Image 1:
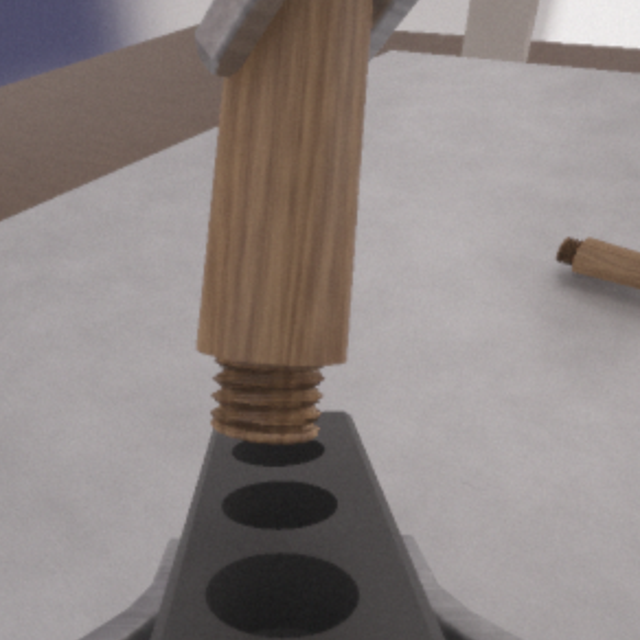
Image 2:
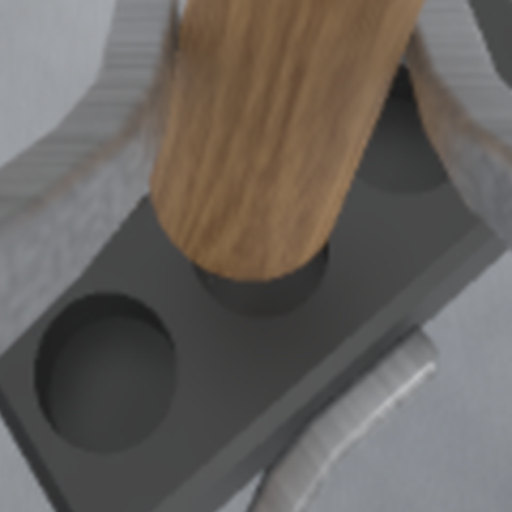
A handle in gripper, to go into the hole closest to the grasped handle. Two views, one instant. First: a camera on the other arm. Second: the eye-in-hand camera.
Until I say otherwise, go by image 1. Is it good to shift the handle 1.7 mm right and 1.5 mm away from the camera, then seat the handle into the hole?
No. Tilt the handle's tail end 8° left and 4° towards the camera, pivoting on its leading end. Then make that move, and push it straight in.
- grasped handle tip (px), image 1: [263, 430]
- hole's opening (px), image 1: [278, 503]
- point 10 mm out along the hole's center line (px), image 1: [275, 440]
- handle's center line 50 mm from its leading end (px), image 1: [296, 54]
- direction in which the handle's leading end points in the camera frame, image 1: [-0.06, 0.98, 0.18]
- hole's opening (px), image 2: [258, 242]
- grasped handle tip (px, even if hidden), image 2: [234, 206]
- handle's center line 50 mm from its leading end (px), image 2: [287, 39]
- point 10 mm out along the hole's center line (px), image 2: [254, 215]
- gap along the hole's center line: 12.1 mm
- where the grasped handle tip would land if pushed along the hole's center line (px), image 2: [240, 239]
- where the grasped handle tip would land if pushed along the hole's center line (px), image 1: [267, 507]

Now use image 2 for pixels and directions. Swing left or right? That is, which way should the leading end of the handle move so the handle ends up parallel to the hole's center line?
right

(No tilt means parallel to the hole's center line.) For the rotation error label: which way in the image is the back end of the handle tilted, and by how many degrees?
Right, 8°
